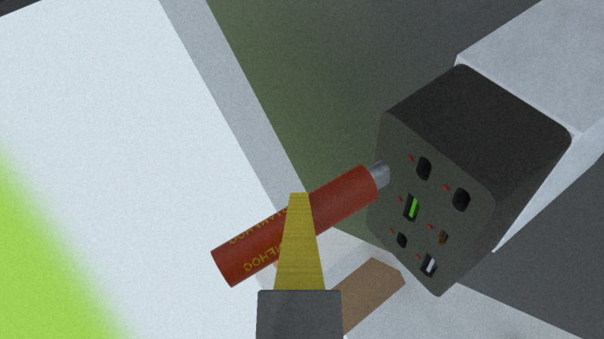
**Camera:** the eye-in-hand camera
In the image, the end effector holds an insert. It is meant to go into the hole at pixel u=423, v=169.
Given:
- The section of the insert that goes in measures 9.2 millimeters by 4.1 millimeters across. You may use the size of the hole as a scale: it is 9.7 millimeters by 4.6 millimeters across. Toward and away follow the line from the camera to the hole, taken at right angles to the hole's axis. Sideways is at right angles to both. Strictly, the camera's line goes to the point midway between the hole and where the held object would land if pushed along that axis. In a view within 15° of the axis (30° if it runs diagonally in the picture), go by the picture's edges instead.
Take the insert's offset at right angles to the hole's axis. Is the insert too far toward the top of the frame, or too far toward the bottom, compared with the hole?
Too far toward the top

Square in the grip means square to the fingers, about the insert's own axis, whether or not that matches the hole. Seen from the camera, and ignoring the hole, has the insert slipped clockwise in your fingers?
No

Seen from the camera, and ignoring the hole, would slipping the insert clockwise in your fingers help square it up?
Yes

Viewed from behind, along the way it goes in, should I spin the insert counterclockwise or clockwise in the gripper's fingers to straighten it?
clockwise

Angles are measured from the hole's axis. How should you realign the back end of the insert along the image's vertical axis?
Tilt it down

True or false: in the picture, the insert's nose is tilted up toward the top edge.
False

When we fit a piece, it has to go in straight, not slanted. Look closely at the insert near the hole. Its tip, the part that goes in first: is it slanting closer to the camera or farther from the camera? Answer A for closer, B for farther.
A

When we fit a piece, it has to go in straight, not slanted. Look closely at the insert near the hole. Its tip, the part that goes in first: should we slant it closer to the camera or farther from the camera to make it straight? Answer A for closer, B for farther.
B
